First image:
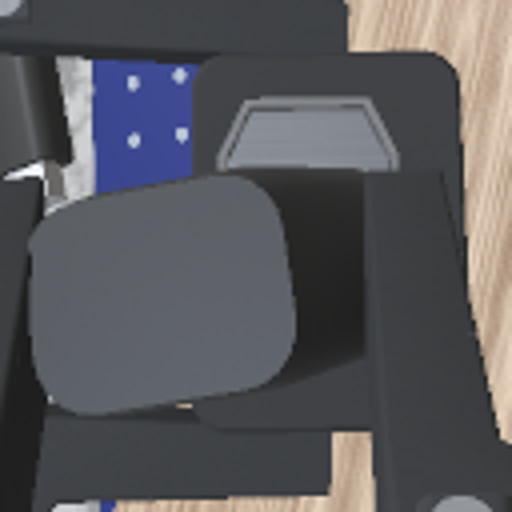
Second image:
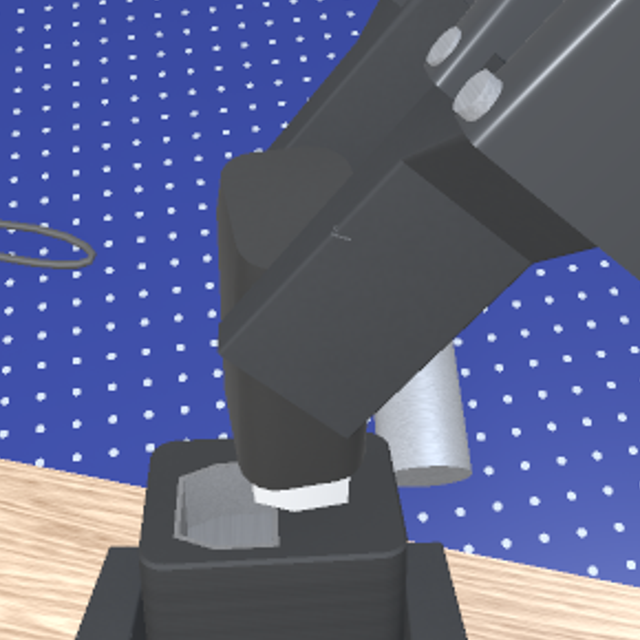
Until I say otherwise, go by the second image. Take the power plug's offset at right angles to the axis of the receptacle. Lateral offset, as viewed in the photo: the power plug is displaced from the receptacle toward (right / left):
Right

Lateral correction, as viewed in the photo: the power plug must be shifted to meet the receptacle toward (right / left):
Left

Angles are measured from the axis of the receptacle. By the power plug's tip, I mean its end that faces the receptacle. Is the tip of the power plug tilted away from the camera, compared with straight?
Yes

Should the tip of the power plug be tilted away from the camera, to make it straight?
No

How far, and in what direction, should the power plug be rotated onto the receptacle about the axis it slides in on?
9 degrees clockwise

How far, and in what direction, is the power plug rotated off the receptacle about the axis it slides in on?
9 degrees counterclockwise

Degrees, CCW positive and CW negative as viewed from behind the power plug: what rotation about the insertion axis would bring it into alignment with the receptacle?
-9°
